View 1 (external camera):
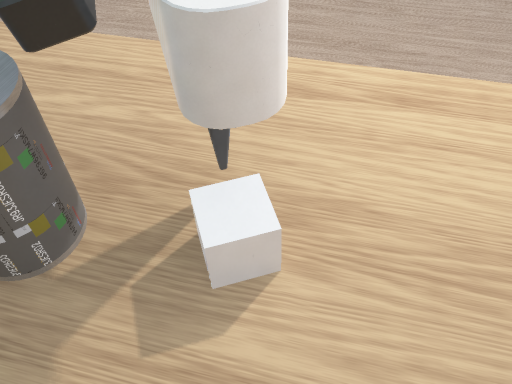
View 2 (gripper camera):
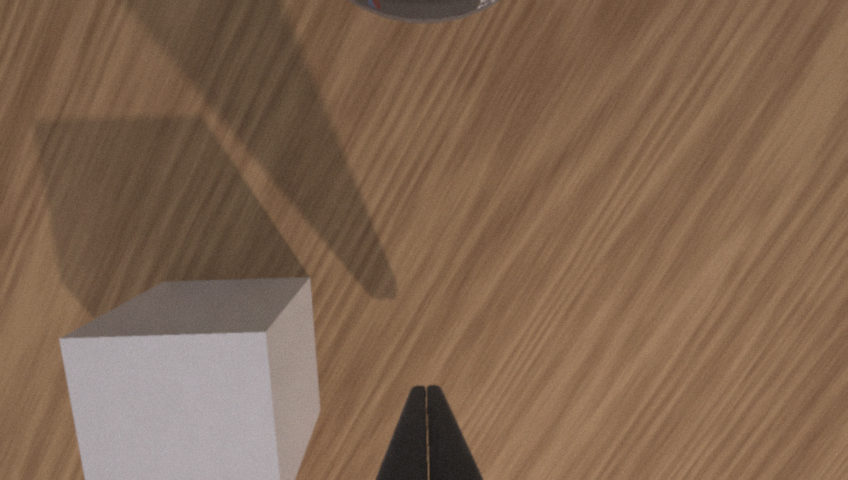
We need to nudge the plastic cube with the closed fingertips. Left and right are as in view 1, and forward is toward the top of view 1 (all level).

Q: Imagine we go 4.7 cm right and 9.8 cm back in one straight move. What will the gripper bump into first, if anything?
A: The plastic cube
